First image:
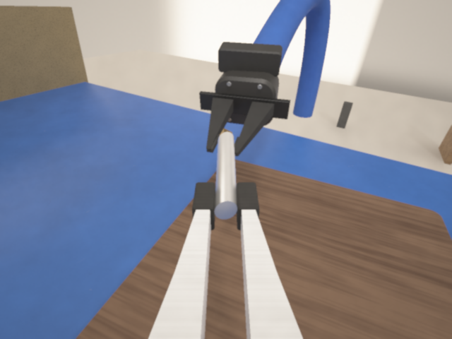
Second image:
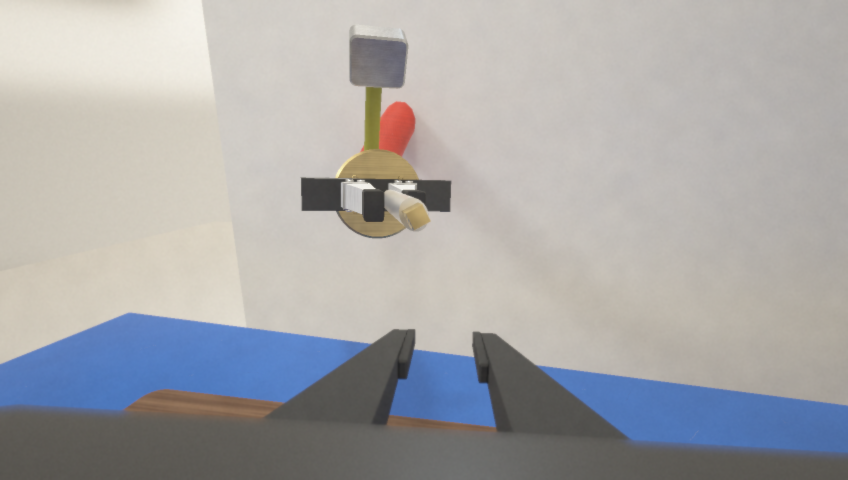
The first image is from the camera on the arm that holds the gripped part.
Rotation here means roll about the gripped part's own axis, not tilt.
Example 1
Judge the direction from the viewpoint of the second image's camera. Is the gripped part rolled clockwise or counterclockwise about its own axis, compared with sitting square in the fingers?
Counterclockwise
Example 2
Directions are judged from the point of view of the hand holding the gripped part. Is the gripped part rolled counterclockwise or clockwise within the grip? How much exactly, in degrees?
Clockwise, 28°
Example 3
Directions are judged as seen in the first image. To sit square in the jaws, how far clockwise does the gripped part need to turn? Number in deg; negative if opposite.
-28
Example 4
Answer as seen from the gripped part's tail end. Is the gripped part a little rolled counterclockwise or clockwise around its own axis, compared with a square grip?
Clockwise
